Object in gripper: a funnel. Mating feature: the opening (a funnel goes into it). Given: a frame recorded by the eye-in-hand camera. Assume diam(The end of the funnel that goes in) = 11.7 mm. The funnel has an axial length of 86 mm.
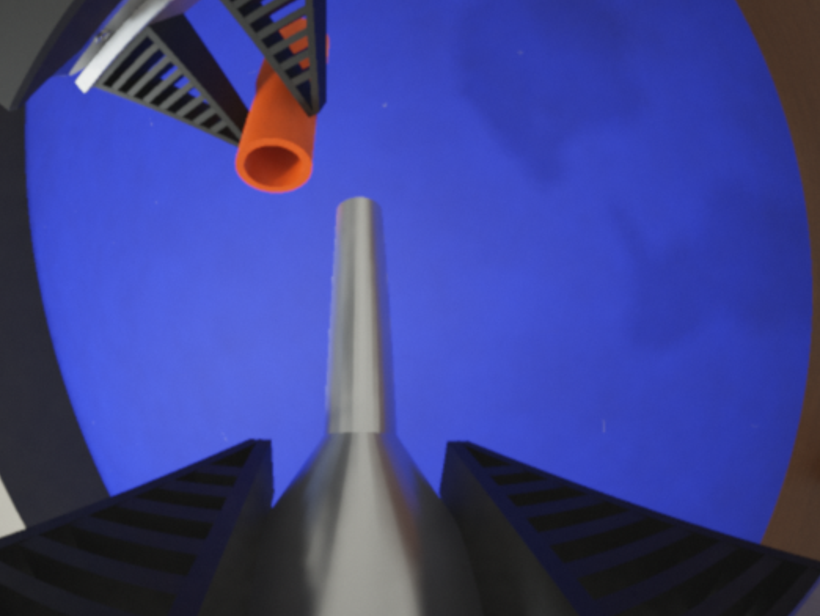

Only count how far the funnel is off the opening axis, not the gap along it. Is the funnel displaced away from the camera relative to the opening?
No
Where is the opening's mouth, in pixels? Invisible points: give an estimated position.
(273, 167)
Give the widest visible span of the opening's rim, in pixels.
59 px
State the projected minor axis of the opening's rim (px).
41 px
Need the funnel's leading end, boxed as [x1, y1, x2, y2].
[336, 197, 382, 225]
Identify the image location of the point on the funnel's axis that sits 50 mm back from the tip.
(360, 473)
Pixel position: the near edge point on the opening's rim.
(272, 145)
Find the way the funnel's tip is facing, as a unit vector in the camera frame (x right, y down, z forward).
[0.01, -0.94, 0.35]
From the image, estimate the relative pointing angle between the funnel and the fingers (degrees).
58°
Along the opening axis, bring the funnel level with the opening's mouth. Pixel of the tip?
(358, 136)
